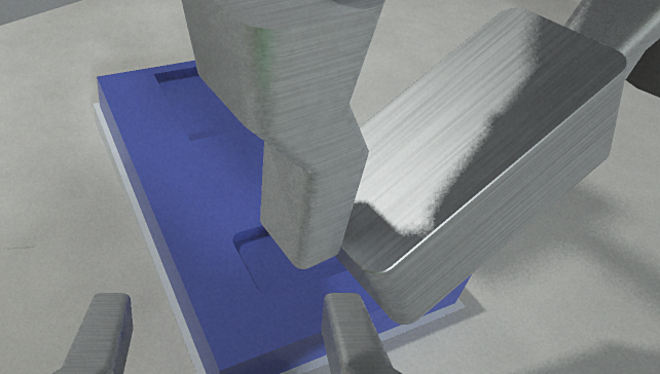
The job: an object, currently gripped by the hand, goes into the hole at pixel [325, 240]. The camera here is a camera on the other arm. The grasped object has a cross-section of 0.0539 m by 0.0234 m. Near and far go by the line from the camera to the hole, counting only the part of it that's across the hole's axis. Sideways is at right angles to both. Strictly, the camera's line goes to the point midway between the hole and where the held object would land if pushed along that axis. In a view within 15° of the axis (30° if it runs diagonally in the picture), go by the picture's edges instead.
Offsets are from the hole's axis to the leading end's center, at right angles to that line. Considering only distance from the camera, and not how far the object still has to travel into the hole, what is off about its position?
It is too close to the camera
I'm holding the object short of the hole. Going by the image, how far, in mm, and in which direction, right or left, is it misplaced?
27 mm, right
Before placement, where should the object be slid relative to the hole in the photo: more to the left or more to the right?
It should be slid more to the left.
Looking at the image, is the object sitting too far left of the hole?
No
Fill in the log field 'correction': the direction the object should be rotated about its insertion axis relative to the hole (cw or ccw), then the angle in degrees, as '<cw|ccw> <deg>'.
cw 7
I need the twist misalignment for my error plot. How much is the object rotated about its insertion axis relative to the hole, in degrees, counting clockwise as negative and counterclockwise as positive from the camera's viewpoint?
7°
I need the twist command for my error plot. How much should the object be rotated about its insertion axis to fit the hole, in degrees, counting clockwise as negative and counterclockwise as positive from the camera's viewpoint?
-7°
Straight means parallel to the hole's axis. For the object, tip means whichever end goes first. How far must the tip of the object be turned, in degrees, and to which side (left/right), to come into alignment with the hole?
19 degrees, left
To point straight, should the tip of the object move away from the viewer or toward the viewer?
toward
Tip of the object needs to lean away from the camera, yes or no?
No
